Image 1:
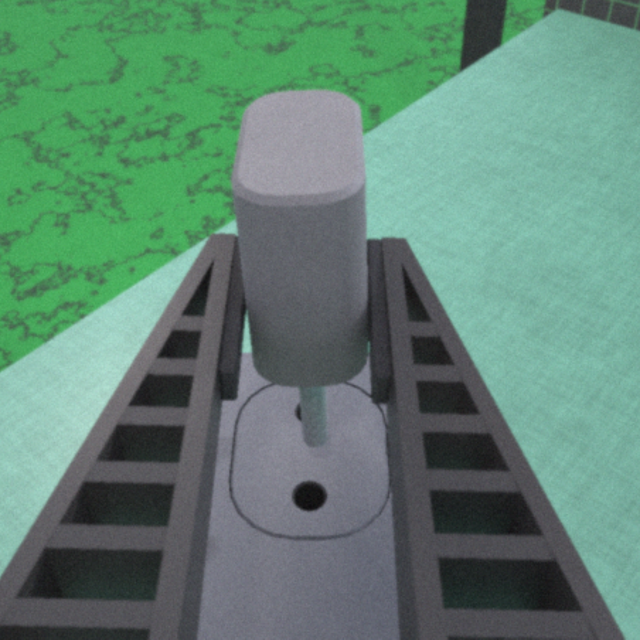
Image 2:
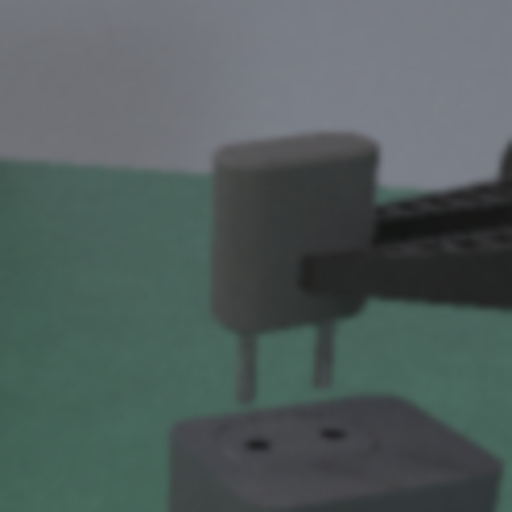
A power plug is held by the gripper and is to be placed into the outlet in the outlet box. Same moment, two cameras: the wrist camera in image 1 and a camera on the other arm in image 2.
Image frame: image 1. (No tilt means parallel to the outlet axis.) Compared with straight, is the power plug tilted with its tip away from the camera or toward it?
It's tilted with its tip toward the camera.

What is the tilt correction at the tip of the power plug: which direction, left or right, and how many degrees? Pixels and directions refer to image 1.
Left, 2.1°

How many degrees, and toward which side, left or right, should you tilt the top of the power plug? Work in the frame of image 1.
2.1 degrees, right

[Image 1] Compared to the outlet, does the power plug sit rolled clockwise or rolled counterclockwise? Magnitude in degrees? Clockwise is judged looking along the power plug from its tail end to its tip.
0.0 degrees

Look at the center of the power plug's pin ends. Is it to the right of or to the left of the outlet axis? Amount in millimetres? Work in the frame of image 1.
right, 1.3 mm

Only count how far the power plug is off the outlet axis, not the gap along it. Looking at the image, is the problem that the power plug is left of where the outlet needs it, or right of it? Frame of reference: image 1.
It's right of it.

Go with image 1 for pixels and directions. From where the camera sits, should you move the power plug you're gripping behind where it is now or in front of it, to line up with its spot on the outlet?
In front
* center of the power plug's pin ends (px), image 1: (316, 398)
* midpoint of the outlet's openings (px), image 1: (310, 451)
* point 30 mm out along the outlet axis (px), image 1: (307, 335)
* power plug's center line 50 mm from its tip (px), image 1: (300, 155)
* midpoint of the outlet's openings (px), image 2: (295, 439)
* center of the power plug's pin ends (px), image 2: (283, 395)
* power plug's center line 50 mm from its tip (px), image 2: (296, 162)
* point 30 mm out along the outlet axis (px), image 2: (307, 309)
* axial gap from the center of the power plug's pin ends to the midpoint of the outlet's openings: 10.7 mm
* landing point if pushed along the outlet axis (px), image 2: (280, 439)
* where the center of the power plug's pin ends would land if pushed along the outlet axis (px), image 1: (316, 436)

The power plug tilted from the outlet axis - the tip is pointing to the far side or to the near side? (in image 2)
far side

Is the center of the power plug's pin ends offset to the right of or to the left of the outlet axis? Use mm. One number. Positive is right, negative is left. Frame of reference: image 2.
-3.5

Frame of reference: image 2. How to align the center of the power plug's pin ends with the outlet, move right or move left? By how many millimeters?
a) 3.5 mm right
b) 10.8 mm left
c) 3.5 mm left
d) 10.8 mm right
a
